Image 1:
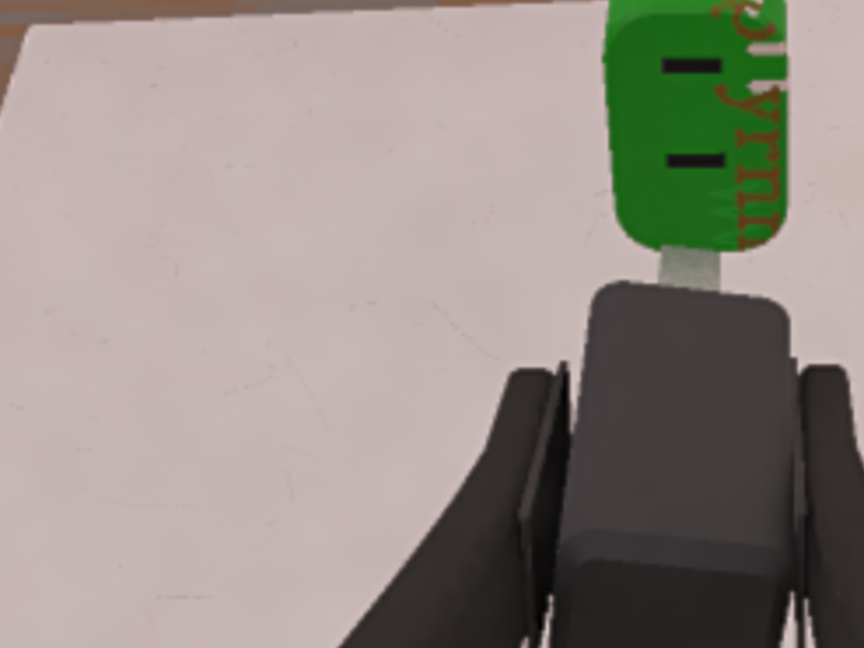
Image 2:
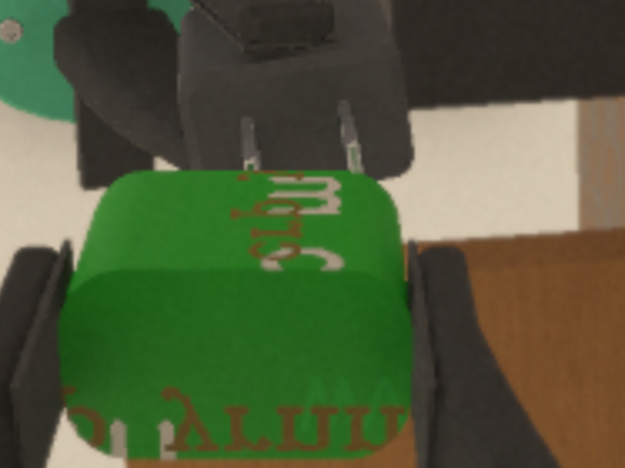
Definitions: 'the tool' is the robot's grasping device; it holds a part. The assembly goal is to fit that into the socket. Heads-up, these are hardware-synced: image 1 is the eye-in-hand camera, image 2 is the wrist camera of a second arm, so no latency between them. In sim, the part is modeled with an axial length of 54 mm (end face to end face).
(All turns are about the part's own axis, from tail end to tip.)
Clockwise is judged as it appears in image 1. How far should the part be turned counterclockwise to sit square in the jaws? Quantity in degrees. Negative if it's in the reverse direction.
9
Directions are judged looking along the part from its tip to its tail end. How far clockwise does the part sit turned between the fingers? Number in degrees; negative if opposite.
-9
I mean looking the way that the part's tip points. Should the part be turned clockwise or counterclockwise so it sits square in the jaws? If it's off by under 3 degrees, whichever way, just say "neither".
counterclockwise
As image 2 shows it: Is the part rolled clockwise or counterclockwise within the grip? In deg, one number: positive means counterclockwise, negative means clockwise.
9
